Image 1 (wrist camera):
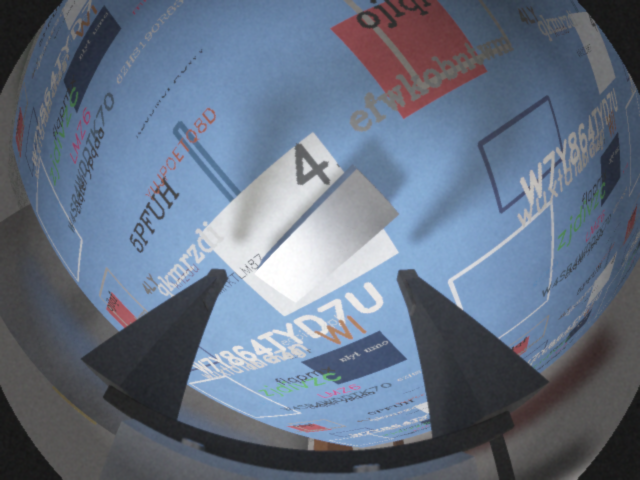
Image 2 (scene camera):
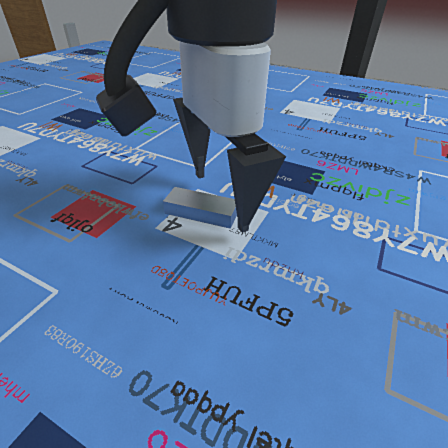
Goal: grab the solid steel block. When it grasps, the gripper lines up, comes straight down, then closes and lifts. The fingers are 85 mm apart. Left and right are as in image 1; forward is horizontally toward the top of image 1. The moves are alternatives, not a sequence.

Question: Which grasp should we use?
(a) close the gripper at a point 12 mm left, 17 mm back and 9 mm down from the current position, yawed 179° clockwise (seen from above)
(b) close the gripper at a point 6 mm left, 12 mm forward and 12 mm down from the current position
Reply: (b)

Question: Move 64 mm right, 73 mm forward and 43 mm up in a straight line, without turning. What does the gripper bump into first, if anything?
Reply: Nothing

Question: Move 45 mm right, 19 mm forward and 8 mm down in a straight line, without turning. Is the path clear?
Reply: No.
